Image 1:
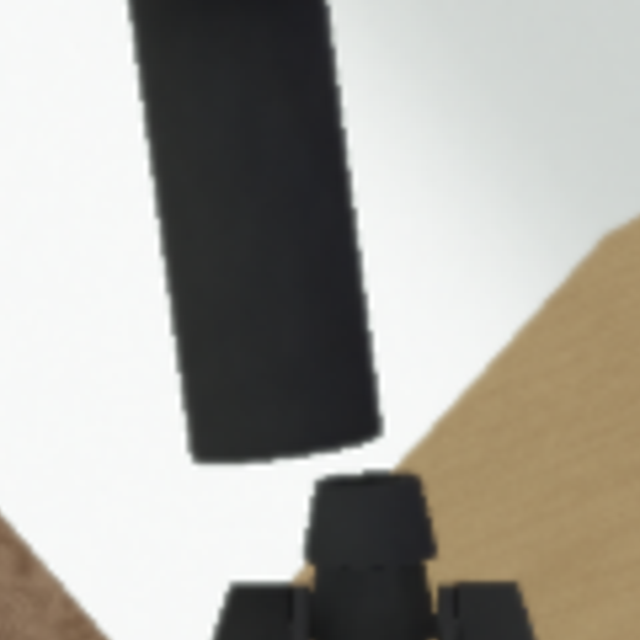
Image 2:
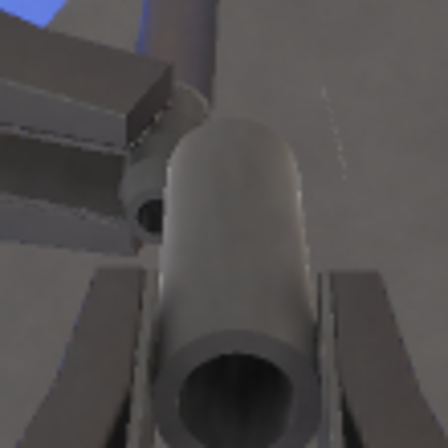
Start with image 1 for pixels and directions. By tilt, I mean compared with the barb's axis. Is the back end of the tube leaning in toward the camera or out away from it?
away
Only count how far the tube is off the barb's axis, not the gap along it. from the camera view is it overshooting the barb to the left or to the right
to the left
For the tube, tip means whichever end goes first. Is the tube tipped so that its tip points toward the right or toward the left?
Its tip points toward the right.
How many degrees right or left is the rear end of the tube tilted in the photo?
6° left.
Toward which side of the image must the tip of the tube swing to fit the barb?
Left
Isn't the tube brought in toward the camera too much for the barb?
No
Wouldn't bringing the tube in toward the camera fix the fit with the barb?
Yes
